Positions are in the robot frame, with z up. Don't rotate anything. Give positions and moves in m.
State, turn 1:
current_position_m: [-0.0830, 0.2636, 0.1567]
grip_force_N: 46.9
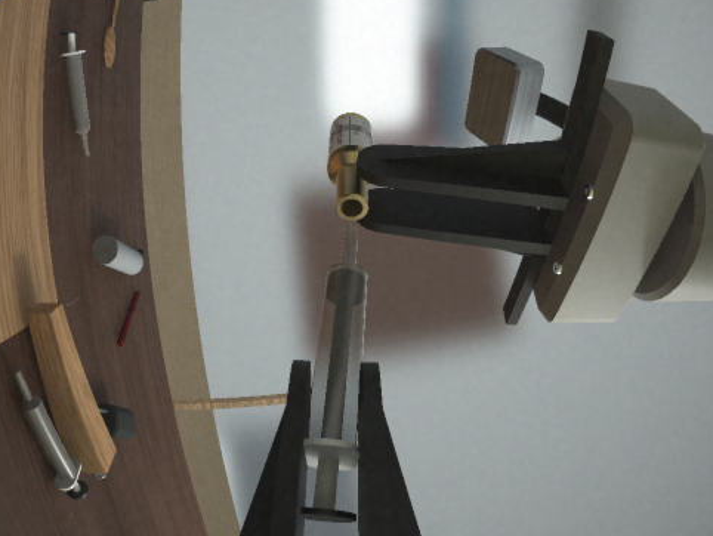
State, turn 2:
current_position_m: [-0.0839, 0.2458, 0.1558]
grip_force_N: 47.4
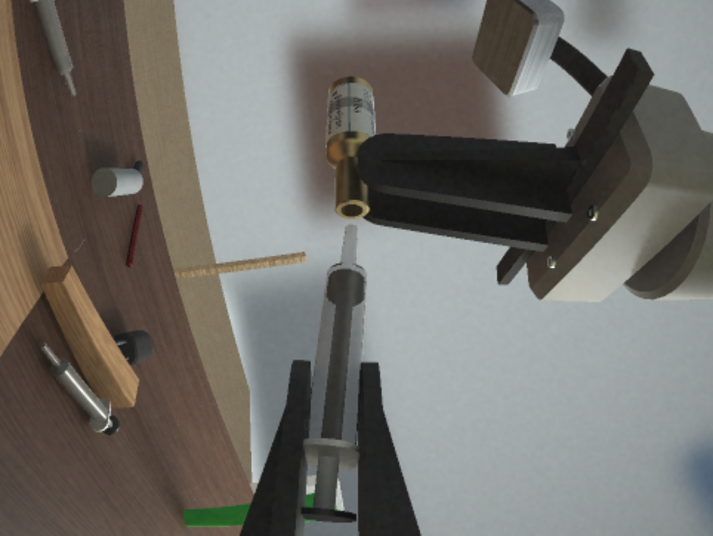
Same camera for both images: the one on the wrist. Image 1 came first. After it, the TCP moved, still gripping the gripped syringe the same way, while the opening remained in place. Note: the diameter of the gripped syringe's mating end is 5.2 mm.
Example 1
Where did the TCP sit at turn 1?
[-0.0830, 0.2636, 0.1567]
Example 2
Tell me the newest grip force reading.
47.4 N
